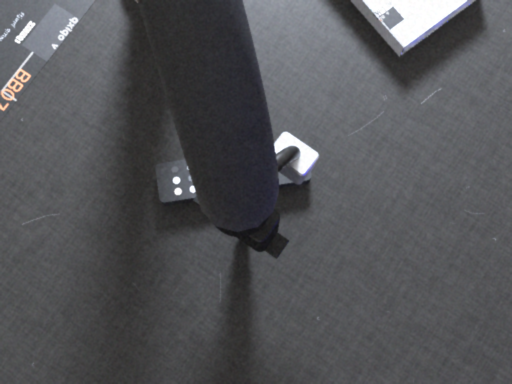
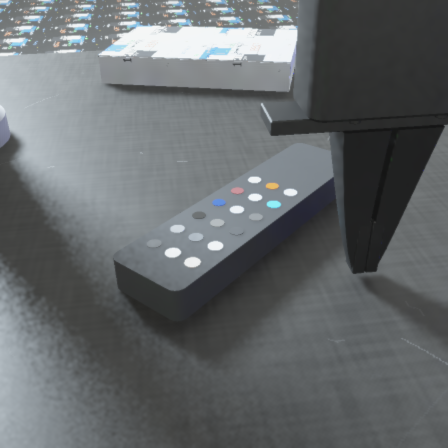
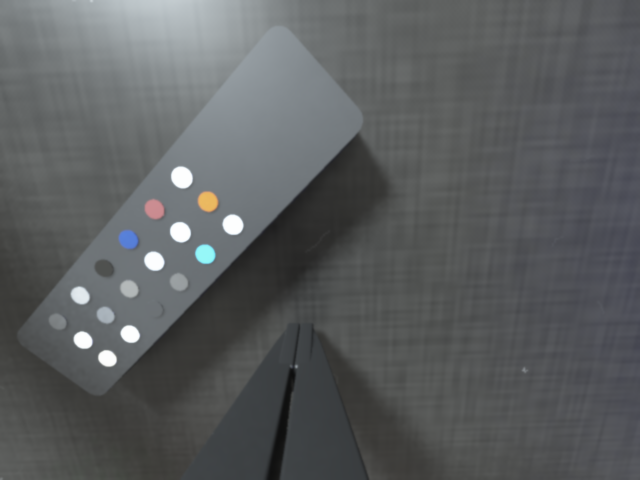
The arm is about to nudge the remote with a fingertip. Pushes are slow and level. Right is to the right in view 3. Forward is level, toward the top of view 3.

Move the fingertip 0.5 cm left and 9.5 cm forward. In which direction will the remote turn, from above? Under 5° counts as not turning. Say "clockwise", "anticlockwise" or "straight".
anticlockwise

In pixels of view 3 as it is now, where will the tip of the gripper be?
(284, 113)

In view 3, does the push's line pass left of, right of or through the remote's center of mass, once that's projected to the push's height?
Right of it
